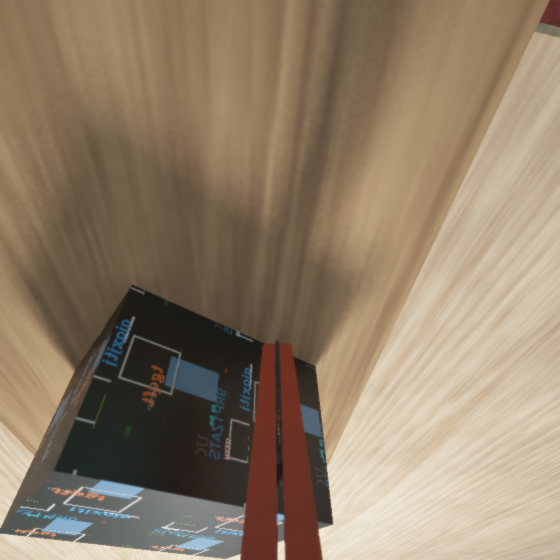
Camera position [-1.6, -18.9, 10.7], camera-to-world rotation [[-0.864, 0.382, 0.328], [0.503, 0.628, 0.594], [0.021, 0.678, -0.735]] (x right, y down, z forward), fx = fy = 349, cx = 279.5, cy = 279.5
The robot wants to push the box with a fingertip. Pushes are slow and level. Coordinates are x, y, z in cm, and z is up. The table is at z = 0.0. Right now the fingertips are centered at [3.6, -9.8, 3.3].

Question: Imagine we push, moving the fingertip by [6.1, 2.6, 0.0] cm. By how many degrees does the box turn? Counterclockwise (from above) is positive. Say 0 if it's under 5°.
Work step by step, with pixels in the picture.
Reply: The push goes from [277, 355] to [191, 424].
In the picture, it goes mostly left.
The center of mass is at [183, 435]. Projected to the push's height, it's at [184, 429].
The push's line passes through the center of mass.
Pushing left, through the center of mass, slides it with almost no turn.
Answer: 0
